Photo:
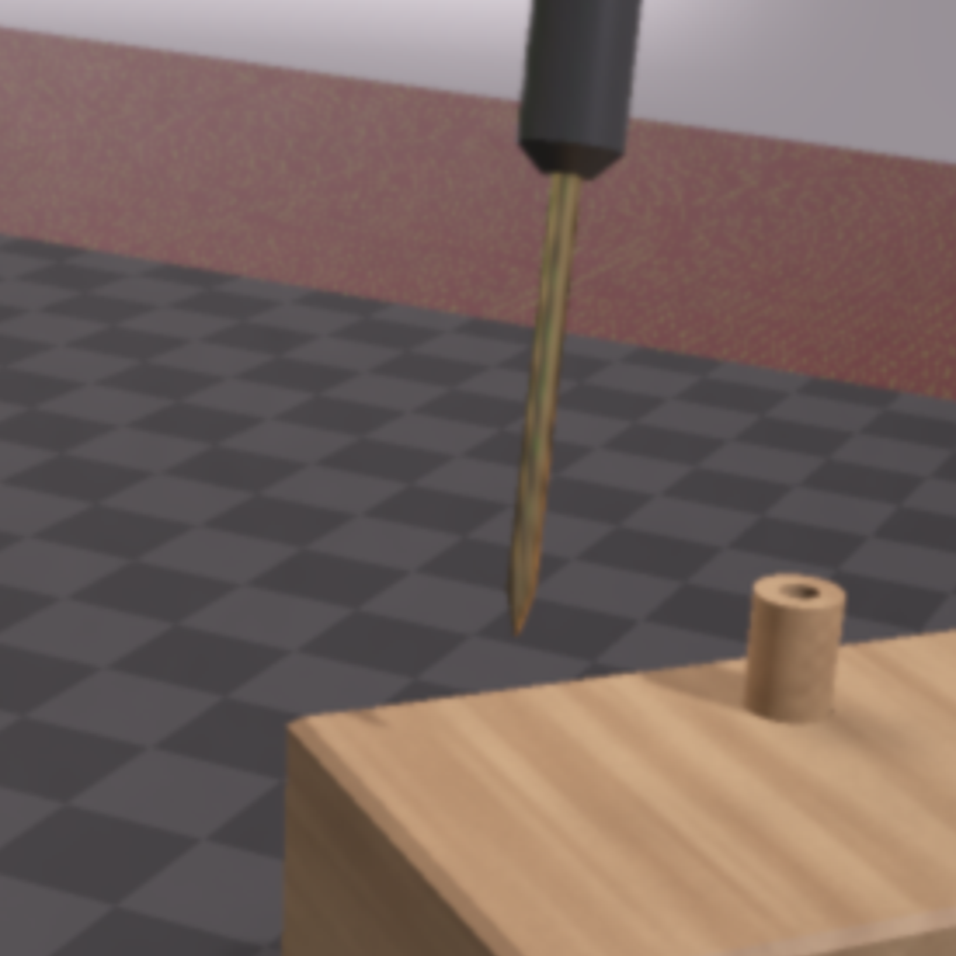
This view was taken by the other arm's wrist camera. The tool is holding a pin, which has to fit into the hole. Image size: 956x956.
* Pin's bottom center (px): (515, 636)
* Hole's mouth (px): (799, 591)
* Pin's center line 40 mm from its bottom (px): (577, 78)
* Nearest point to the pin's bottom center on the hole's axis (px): (800, 584)
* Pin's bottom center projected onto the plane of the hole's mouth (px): (515, 643)
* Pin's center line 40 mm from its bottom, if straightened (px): (550, 77)

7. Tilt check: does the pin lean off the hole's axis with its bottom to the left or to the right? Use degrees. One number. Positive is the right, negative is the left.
-2

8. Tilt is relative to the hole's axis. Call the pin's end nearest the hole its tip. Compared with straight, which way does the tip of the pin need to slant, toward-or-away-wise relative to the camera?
Away from the camera

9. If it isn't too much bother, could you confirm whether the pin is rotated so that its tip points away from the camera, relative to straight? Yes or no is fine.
No

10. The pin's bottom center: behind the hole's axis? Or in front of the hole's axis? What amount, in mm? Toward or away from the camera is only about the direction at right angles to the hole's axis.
In front, 16 mm
